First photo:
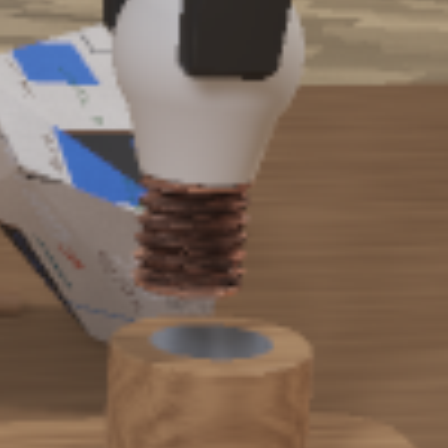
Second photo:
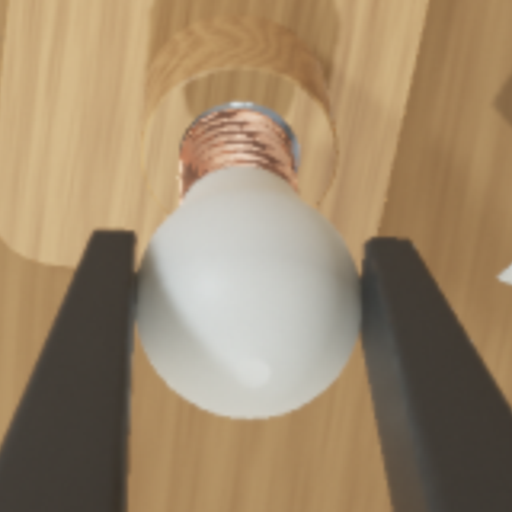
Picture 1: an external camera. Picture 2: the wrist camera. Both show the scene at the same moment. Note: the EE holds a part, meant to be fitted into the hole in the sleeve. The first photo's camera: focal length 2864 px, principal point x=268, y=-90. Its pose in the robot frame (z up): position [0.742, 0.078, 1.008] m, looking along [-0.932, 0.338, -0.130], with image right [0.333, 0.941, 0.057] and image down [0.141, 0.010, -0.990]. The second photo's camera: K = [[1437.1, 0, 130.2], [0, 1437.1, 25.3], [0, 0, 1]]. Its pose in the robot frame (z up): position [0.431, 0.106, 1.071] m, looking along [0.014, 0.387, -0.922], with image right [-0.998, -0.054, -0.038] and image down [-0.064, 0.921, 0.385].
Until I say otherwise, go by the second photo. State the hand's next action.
Tilt the part's rear end 3 deg toward the viewer, pivoting on its leading end. Move the part 4.1 mm away from the viewer. Then guide it straight in.
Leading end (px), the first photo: x=186, y=285
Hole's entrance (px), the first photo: x=211, y=341
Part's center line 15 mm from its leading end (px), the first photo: x=197, y=164
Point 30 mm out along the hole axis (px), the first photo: x=225, y=102
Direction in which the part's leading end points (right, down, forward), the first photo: [-0.09, 0.99, 0.10]
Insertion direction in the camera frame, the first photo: [-0.06, 0.99, 0.13]
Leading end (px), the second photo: x=236, y=156
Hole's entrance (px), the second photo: x=239, y=156
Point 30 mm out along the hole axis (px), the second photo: x=248, y=288
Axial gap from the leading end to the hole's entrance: 7.5 mm
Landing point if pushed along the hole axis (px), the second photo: x=234, y=128
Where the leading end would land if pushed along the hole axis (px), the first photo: x=183, y=345
